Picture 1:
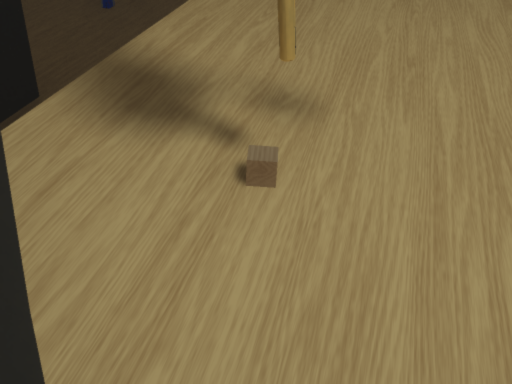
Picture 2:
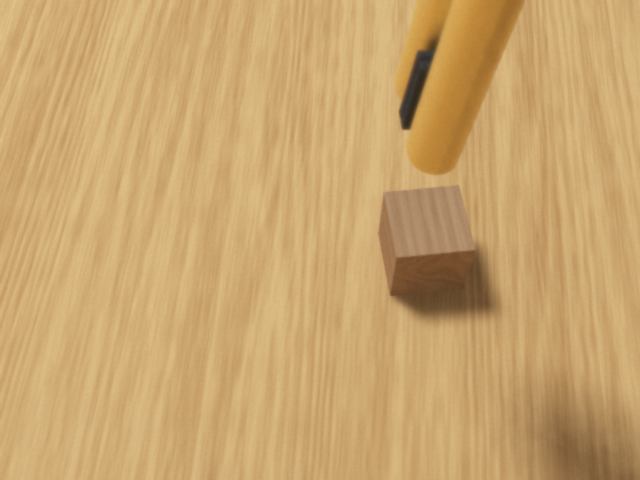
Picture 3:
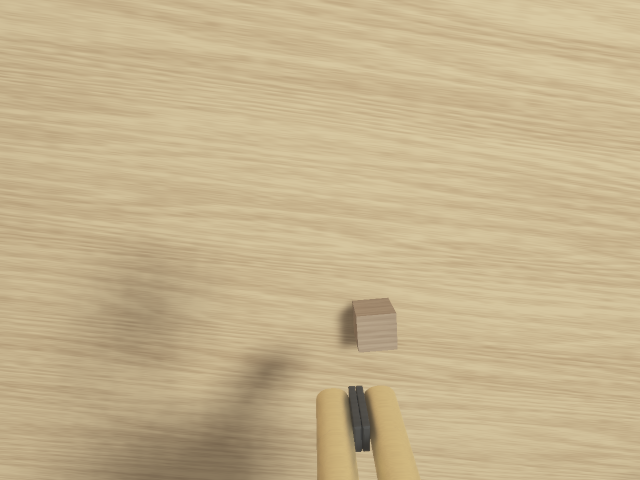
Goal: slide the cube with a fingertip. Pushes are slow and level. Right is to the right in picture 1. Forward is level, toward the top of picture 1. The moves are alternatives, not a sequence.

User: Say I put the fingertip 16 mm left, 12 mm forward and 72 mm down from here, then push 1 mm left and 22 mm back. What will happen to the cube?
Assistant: It slides, and turns counterclockwise by about 40° (seen from above).

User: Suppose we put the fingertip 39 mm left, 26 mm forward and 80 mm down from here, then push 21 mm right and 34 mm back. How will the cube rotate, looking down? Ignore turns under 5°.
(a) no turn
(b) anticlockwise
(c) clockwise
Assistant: b

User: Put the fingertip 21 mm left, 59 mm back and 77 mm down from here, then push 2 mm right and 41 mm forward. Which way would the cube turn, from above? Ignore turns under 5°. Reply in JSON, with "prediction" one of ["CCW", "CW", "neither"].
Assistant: {"prediction": "CW"}

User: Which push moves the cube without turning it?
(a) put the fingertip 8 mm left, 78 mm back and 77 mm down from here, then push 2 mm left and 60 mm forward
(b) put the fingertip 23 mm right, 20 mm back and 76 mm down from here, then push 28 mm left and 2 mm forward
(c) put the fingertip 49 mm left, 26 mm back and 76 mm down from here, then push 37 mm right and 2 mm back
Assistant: (b)

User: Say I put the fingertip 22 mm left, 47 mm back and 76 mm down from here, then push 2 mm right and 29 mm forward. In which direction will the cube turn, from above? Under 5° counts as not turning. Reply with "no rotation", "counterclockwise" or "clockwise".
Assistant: clockwise

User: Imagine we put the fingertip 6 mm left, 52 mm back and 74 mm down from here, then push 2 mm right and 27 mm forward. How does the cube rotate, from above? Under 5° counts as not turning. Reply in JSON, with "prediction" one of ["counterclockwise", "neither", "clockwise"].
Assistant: {"prediction": "counterclockwise"}
